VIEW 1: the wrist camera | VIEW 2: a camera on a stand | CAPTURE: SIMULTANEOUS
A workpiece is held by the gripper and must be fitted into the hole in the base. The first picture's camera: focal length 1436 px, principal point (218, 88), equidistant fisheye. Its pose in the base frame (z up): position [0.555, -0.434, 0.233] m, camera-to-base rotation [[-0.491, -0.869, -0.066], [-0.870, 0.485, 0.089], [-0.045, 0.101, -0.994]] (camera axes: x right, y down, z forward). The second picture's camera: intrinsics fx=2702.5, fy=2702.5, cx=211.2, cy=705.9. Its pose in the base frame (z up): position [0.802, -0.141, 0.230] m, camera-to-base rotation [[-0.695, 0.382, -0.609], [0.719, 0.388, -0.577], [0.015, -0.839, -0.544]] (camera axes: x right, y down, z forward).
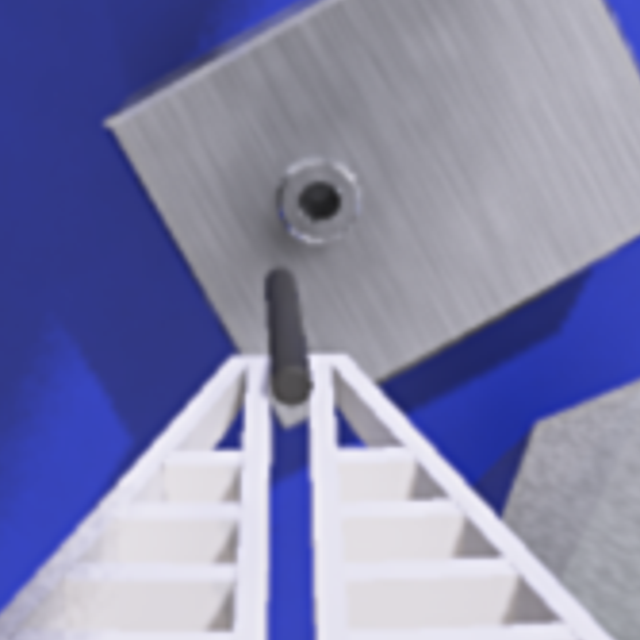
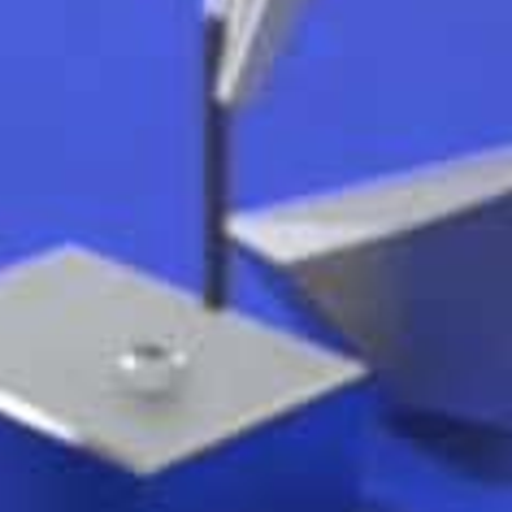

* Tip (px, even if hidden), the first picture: (280, 282)
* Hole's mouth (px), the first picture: (319, 202)
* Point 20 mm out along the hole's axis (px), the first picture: (323, 231)
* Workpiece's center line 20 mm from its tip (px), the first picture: (284, 320)
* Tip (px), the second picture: (215, 308)
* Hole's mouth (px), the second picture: (150, 350)
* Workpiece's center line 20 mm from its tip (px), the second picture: (214, 188)
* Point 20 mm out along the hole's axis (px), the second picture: (151, 234)
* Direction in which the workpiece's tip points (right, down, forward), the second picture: [0.00, 0.85, 0.52]
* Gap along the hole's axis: 8.7 mm
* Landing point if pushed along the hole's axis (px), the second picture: (214, 358)
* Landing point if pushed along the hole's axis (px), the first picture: (280, 267)
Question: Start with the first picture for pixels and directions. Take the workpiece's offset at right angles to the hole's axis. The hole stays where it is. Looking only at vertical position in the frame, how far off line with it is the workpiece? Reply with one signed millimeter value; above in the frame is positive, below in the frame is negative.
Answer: -9.1 mm
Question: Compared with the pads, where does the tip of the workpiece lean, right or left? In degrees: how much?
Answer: 2° left
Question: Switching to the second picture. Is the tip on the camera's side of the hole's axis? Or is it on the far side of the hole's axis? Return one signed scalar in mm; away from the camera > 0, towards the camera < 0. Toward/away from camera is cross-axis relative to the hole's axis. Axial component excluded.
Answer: -2.4
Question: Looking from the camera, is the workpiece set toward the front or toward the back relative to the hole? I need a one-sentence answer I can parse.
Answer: It is set toward the front.
